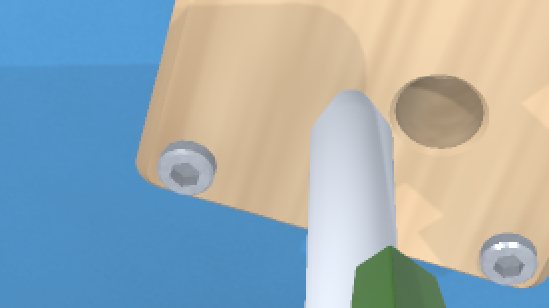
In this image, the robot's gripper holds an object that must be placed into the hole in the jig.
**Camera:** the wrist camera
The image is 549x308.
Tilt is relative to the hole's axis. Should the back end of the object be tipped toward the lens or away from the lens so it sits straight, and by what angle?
Toward the lens, 6°

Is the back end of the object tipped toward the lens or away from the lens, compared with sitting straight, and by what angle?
Away from the lens, 6°

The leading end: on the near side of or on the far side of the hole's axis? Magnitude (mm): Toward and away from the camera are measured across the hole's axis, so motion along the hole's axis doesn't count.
2 mm to the near side

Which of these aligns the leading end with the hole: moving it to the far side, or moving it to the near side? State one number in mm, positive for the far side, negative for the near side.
2

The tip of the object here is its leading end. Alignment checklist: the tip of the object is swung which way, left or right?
left

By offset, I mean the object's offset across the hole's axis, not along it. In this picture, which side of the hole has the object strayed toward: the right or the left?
It has strayed toward the left.

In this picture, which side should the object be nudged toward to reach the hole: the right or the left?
It should be nudged toward the right.

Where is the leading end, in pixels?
[351, 104]

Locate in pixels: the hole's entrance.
[439, 116]

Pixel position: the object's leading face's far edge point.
[349, 118]

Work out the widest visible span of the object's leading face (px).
38

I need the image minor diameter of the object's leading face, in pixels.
28

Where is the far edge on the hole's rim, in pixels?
[434, 151]

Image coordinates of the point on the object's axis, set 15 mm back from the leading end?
[352, 215]

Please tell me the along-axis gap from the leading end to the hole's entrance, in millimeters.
2

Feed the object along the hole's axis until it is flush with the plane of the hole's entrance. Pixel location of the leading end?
[353, 94]

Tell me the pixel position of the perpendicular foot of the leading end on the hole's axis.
[438, 127]
